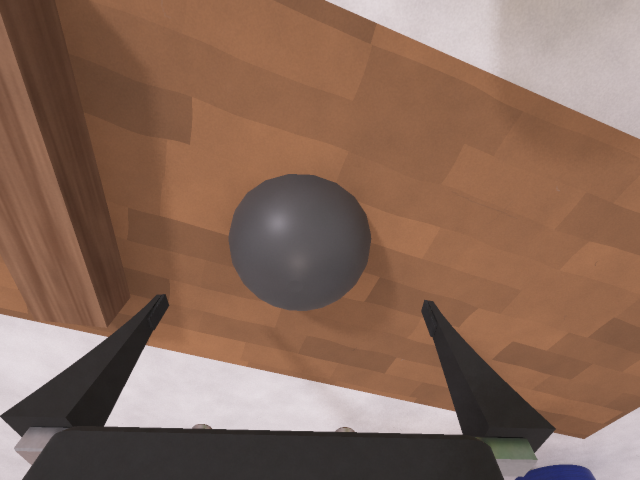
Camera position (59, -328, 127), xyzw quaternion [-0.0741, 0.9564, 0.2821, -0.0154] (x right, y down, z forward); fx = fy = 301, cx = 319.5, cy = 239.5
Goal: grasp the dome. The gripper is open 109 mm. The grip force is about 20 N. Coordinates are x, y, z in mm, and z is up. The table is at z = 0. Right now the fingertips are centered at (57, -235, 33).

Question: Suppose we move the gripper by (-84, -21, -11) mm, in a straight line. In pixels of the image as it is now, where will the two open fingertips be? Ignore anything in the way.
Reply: (367, 269) and (615, 275)

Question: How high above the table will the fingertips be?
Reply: 22 mm

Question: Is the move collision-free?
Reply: No

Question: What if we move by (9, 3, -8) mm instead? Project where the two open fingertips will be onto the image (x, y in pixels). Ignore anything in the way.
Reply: (155, 290) and (395, 295)

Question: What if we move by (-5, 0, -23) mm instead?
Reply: (198, 267) and (418, 272)

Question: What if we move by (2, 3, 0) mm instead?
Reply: (164, 303) and (416, 309)

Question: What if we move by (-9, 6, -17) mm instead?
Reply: (202, 286) and (425, 291)
